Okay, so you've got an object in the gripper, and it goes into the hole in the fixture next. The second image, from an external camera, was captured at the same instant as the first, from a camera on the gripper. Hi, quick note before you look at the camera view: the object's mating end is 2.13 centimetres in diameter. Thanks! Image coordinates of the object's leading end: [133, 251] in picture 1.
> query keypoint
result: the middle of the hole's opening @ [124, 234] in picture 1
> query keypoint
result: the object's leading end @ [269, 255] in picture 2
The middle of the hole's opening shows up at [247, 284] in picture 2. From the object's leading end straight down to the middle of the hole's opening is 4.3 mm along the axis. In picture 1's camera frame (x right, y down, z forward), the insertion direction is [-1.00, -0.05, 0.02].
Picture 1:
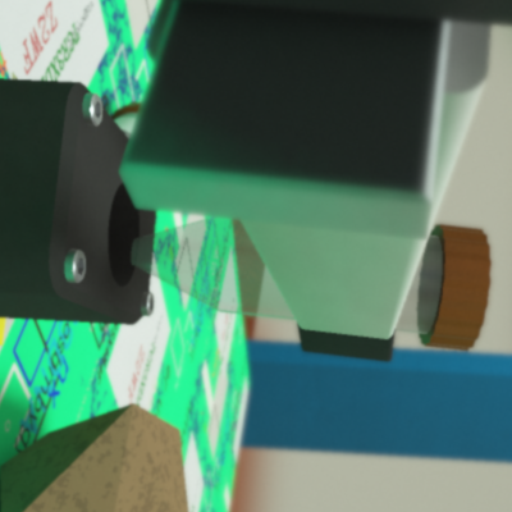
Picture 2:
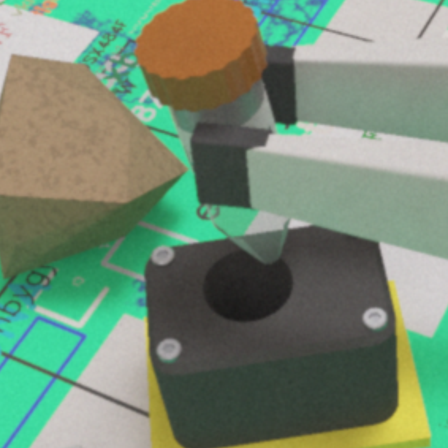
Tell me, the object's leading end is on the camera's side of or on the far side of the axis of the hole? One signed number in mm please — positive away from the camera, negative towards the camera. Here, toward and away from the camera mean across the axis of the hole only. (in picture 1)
-7.3
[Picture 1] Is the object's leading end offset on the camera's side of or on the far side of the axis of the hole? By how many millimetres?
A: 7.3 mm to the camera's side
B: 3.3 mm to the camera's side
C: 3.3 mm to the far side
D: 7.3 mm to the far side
A
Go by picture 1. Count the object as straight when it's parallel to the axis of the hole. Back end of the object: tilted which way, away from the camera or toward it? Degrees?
Away from the camera, 6°
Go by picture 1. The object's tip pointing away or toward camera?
toward
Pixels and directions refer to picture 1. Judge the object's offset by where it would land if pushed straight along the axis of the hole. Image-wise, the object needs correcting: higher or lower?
Higher
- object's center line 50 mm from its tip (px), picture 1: [370, 278]
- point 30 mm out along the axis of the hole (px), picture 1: [261, 241]
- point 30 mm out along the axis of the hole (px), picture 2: [233, 206]
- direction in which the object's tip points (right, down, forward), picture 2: [0.21, 0.68, 0.71]
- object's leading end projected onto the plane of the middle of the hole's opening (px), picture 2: [271, 265]
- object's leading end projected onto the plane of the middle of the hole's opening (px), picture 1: [113, 250]
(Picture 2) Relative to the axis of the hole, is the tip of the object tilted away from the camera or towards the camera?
towards
